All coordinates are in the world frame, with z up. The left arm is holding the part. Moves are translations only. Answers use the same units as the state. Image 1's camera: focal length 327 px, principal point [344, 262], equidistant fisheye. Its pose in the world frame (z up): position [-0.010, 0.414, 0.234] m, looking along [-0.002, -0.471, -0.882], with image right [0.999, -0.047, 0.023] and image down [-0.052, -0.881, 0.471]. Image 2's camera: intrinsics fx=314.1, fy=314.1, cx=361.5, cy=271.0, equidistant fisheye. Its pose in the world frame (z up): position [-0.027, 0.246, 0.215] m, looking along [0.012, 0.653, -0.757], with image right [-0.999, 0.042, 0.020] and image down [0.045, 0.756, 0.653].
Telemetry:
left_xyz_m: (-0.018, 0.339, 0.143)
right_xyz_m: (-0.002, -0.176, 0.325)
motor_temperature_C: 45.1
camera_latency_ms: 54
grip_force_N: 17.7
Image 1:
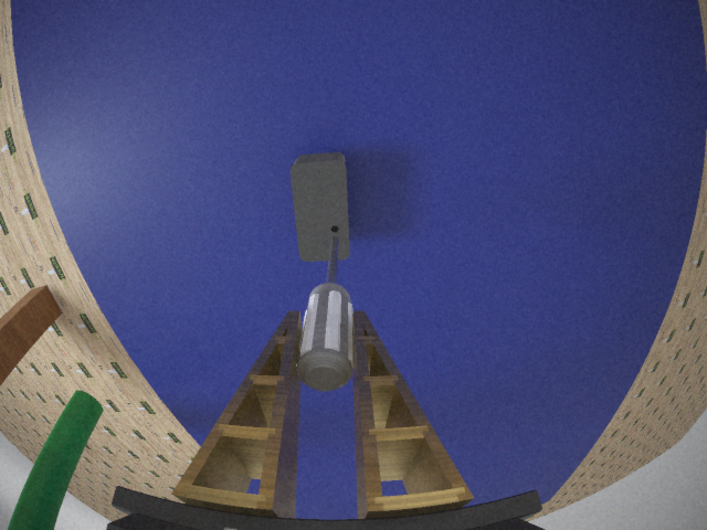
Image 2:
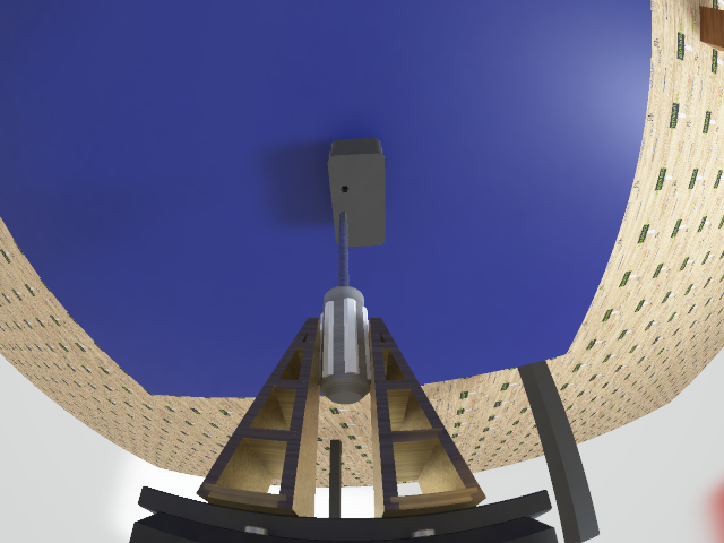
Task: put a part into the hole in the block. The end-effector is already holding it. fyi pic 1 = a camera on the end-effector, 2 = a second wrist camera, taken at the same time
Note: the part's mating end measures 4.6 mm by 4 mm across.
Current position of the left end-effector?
(-0.018, 0.339, 0.143)
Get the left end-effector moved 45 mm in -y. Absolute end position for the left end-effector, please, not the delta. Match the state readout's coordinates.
(-0.018, 0.294, 0.143)
